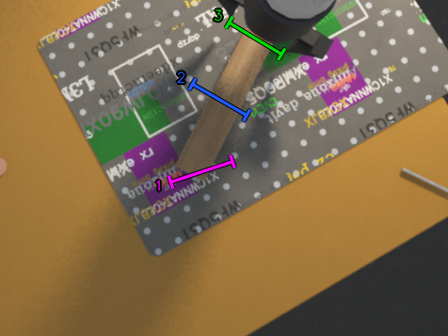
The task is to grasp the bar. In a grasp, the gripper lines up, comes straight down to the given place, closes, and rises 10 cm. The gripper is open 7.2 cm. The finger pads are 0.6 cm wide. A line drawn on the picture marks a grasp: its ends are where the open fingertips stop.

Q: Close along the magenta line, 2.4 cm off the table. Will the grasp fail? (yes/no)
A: yes
